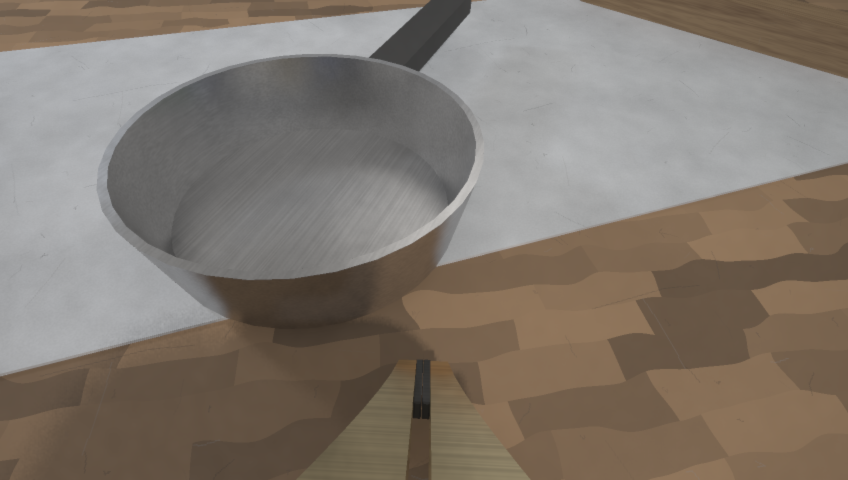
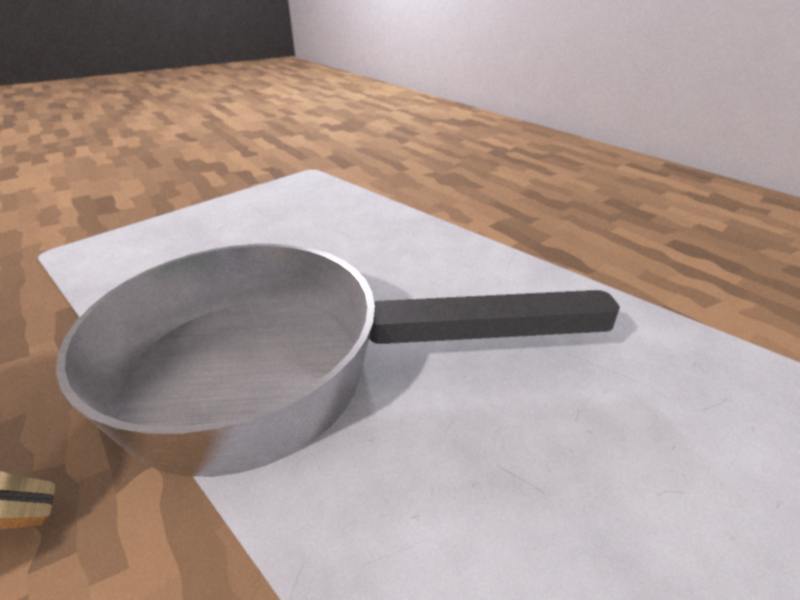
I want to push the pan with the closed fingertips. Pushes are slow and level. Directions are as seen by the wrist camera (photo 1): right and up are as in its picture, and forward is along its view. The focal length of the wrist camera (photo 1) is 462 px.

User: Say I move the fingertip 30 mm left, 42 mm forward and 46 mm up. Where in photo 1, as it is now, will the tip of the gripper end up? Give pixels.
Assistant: [356, 238]

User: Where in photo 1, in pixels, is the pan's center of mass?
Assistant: [322, 175]

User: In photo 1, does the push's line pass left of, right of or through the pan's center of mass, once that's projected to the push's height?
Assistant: Through it

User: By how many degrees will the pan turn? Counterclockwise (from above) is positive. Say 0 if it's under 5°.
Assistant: 0
